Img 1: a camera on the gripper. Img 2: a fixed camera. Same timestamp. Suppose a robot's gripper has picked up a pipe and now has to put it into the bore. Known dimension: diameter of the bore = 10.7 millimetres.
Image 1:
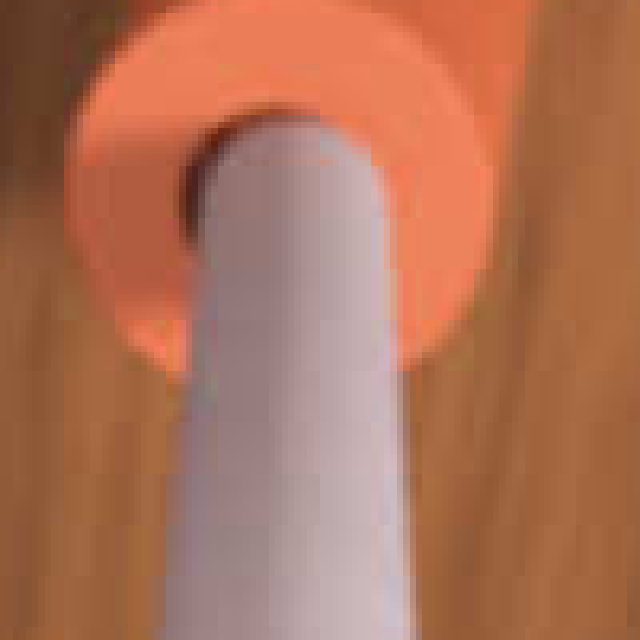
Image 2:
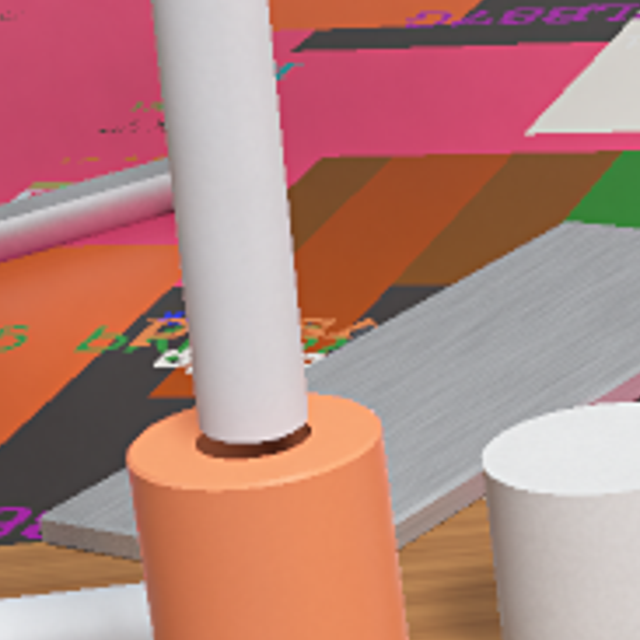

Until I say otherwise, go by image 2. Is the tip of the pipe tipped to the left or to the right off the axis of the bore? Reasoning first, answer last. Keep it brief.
Tip at (253, 418)
30 mm back along its center line: (220, 107)
If it were straight, that would be at (209, 99)
The difference has a component of 9.6 px to the right
At about 11.47 px/mm, that's 9.6 / 11.47 = 0.8 mm
Its rear end leans asin(0.8 / 30) = 2° that way, so its tip points to the left
Answer: Left
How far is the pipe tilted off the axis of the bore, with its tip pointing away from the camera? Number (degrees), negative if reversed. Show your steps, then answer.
If it were straight, the pipe would be seen about 70° from end-on
It's seen about 65° from end-on
Its rear end leans 70 - 65 = 5° nearer to the camera, so its tip points further from the camera
Answer: 5
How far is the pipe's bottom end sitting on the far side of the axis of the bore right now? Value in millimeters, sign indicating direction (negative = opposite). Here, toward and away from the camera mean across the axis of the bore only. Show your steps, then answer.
Image 2: tip at (253, 418), bore at (253, 437)
Image 1: tip at (294, 214), bore at (276, 204)
Let g be the gap along the axis, d the offset away from image 2's camera, and s the offset to the right in image 2
s ≈ 0.2 mm
In image 2 it looks 1.7 mm out along the axis: 0.94 g + 0.35 d = 1.7
In image 1 it looks 1.1 mm across the axis (right is positive): -0.96 d - 0.27 s = 1.1
Solving: g = 2.3 mm, d = -1.2 mm
Answer: -1.2
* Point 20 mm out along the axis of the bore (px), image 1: (236, 319)
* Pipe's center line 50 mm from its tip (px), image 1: (288, 529)
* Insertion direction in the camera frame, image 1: [0.09, -0.48, 0.87]
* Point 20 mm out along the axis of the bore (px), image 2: (224, 228)
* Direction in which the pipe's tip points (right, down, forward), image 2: [0.12, 0.91, 0.40]
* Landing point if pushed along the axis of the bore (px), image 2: (256, 441)
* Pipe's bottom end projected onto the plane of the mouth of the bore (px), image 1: (298, 202)
